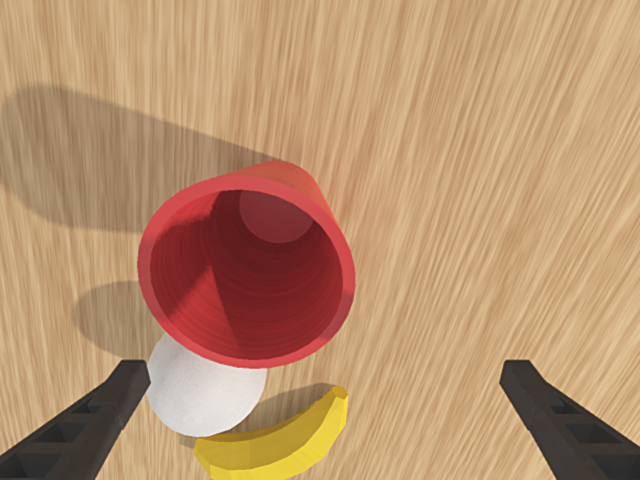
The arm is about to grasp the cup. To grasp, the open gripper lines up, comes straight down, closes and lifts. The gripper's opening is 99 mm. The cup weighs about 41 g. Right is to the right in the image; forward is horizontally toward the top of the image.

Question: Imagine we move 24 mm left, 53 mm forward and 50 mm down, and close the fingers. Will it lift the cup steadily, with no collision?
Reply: No

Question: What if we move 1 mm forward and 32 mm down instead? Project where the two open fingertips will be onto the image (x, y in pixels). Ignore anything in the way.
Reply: (188, 306) and (460, 306)
